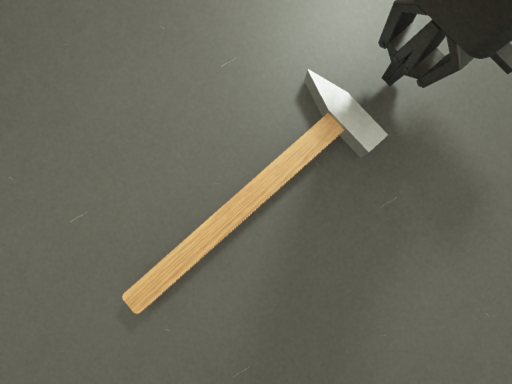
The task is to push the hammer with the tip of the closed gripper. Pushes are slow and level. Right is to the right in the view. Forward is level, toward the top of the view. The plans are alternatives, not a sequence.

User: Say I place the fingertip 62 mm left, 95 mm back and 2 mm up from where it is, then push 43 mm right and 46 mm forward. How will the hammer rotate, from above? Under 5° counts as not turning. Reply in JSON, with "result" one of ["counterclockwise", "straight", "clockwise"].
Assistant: {"result": "counterclockwise"}

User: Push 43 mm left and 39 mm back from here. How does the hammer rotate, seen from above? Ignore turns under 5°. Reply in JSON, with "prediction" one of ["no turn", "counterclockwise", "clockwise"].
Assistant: {"prediction": "no turn"}

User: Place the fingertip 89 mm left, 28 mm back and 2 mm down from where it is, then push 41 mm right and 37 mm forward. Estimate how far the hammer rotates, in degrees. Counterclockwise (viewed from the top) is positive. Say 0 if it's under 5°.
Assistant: -33

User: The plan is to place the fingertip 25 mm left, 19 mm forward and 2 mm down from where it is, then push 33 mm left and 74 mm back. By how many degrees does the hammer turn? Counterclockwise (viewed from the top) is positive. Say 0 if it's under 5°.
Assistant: 0

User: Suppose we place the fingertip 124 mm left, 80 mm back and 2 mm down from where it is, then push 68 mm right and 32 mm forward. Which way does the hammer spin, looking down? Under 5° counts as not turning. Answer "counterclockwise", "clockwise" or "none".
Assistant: counterclockwise

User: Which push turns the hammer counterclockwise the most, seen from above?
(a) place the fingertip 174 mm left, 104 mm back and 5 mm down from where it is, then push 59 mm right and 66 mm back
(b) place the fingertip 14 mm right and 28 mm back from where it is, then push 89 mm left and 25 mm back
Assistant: (a)

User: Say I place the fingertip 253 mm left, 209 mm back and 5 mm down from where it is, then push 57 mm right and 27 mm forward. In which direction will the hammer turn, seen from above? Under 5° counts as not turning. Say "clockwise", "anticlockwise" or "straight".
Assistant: straight

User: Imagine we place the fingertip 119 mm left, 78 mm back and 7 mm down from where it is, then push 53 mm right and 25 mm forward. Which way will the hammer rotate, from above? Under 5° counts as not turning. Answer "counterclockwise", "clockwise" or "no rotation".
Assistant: counterclockwise
